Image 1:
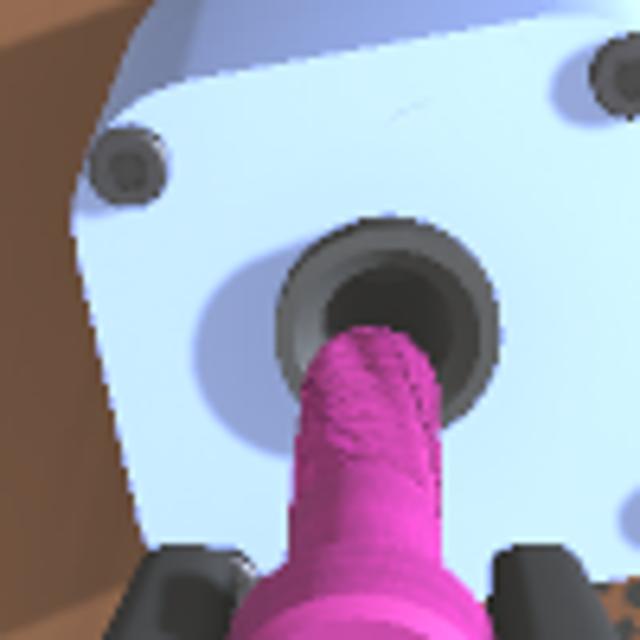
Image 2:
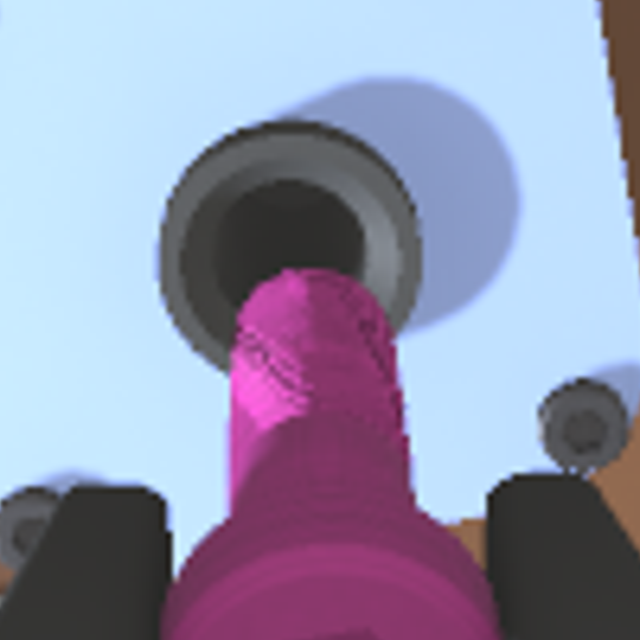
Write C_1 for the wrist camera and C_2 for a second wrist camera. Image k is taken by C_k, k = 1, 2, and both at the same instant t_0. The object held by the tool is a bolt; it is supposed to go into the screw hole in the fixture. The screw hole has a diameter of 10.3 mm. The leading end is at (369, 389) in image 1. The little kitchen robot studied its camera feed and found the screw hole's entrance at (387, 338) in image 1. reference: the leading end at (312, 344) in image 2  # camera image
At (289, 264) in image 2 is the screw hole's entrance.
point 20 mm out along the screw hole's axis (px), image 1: (390, 429)
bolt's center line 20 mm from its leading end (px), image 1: (366, 499)
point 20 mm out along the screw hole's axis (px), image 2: (288, 368)
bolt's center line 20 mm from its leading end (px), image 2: (319, 459)
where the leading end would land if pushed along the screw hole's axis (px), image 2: (312, 274)
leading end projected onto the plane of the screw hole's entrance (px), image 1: (368, 329)
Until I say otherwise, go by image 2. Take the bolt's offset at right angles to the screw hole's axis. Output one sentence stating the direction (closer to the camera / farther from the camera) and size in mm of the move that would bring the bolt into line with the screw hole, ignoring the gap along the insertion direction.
Move it 0.7 mm closer to the camera.
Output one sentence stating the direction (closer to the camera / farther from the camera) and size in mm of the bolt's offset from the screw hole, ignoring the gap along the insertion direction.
The bolt is 0.7 mm farther from the camera.
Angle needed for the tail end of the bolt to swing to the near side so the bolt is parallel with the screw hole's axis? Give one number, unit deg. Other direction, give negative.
-1
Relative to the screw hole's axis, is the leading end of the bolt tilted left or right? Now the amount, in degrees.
1 degree left
